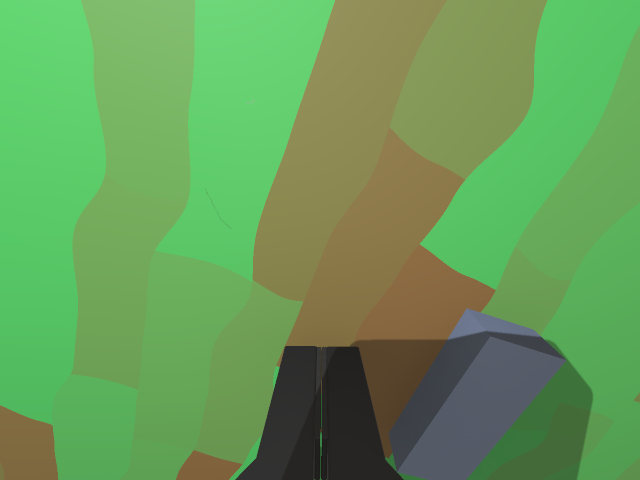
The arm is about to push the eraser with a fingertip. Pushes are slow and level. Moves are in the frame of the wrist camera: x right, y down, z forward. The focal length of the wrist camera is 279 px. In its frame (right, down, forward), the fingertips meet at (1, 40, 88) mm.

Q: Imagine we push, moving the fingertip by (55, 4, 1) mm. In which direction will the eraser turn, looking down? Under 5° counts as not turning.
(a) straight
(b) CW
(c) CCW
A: b

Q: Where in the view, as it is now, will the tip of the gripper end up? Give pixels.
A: (495, 376)

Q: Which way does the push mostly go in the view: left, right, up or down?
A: right

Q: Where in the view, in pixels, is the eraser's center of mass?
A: (463, 402)
